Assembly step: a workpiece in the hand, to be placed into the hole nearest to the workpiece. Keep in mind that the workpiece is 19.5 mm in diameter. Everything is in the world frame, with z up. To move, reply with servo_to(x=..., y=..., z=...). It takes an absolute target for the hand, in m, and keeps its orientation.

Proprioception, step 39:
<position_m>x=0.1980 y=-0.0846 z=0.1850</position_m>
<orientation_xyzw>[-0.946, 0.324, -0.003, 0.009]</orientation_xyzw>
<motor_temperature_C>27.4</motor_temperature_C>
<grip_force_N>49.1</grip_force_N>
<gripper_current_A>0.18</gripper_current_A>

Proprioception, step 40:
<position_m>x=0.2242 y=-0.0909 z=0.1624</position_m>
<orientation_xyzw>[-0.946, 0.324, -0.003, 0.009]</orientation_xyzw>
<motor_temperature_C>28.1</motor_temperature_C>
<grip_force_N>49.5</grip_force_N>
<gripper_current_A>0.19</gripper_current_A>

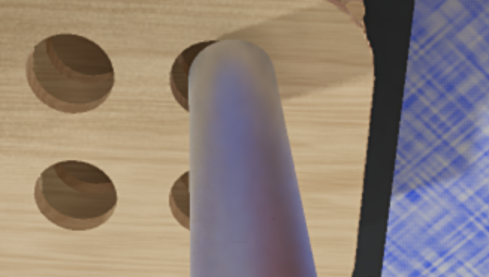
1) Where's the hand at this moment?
x=0.2242 y=-0.0909 z=0.1624
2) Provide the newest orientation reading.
[-0.946, 0.324, -0.003, 0.009]
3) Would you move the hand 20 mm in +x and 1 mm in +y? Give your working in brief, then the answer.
Now at x=0.2242 y=-0.0909 z=0.1624
Move by x=0.0200 y=0.0010 z=0.0000
x: 0.2242 + 0.0200 = 0.2442
y: -0.0909 + 0.0010 = -0.0899
z: 0.1624 + 0.0000 = 0.1624
=> servo_to(x=0.2442, y=-0.0899, z=0.1624)
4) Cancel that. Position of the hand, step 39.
x=0.1980 y=-0.0846 z=0.1850
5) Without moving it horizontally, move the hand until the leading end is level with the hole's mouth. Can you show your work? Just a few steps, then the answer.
Now at x=0.2242 y=-0.0909 z=0.1624
Move by x=0.0000 y=0.0000 z=-0.0015
x: 0.2242 + 0.0000 = 0.2242
y: -0.0909 + 0.0000 = -0.0909
z: 0.1624 - 0.0015 = 0.1609
=> servo_to(x=0.2242, y=-0.0909, z=0.1609)
